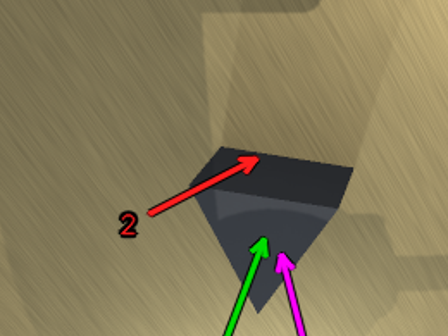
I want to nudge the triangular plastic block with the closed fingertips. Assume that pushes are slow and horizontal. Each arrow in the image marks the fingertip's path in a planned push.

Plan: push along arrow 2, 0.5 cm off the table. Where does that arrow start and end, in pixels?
From (150, 213) to (255, 159)

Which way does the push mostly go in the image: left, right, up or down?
right

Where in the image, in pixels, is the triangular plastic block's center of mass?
(274, 215)

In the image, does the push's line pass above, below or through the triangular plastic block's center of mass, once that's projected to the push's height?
Above it

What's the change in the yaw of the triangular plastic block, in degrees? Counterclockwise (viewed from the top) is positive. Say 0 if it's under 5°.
-51
